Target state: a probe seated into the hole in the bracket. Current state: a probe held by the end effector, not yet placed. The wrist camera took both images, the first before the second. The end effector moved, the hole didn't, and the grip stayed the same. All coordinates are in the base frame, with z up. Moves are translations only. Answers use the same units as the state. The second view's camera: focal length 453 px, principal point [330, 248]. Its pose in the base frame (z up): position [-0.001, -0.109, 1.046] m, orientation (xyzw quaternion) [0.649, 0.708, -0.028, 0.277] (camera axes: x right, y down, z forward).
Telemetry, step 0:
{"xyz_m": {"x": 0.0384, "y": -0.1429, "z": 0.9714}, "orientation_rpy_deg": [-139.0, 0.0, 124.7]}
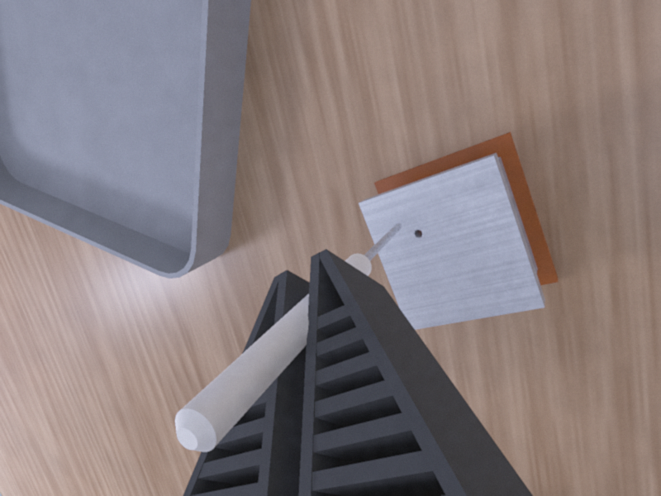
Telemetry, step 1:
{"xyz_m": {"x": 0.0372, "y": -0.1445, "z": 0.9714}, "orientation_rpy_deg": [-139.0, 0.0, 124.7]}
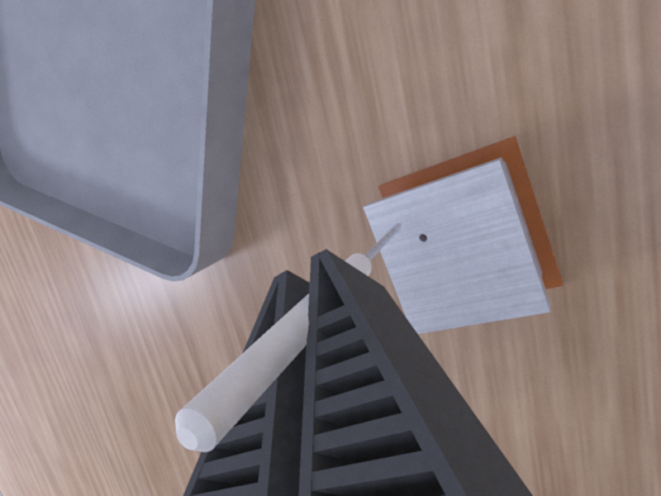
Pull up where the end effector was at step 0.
{"x": 0.0384, "y": -0.1429, "z": 0.9714}

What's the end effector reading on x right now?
0.0372 m

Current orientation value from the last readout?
[-139.0, 0.0, 124.7]
